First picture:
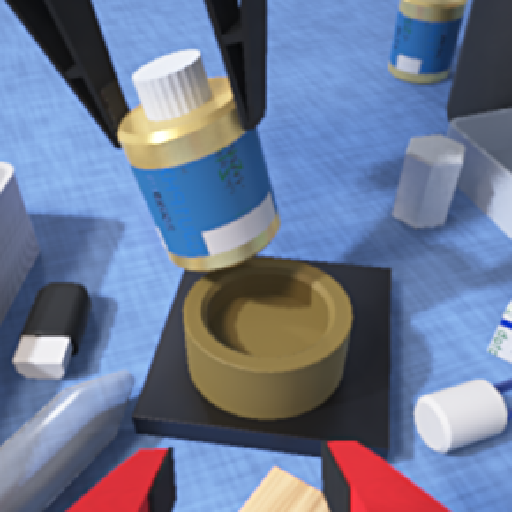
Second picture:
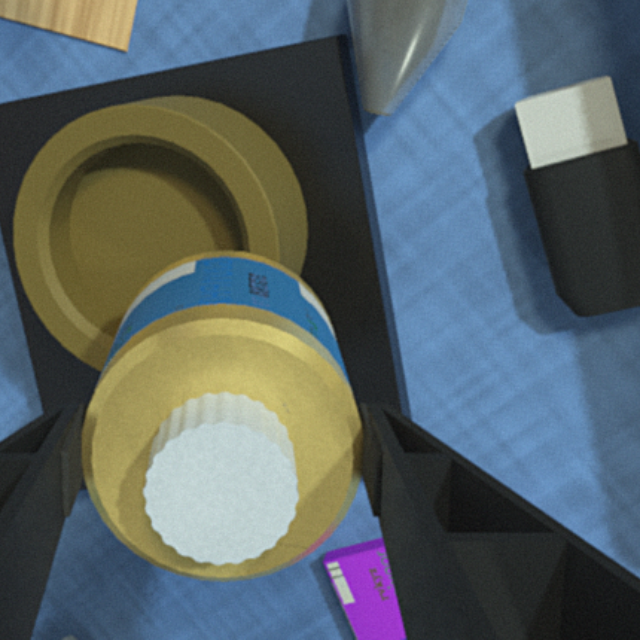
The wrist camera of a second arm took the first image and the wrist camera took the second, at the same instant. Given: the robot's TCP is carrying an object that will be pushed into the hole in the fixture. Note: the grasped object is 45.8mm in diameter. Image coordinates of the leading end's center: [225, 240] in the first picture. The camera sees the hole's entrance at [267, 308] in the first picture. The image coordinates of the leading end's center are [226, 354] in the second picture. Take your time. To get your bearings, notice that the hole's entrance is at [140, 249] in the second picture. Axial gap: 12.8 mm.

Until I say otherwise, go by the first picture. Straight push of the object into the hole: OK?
No. Tilt the object's back end 16 degrees right and 6 degrees closer to the camera, pivoting on its leading end. Move the object 16.6 mm right and 25.6 mm closer to the camera. Then slide it straight in.
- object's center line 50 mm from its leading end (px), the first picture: [180, 107]
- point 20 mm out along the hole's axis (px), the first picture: [269, 265]
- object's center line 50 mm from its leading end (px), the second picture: [222, 456]
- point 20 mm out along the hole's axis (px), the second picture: [103, 270]
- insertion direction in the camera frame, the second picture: [0.29, -0.21, 0.93]
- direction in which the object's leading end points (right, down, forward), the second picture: [0.00, -0.21, 0.98]
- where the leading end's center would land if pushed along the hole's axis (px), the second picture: [243, 335]
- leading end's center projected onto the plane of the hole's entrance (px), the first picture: [226, 266]

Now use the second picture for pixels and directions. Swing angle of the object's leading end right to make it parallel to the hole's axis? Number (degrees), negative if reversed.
17

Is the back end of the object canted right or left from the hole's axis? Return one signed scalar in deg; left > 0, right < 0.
-17
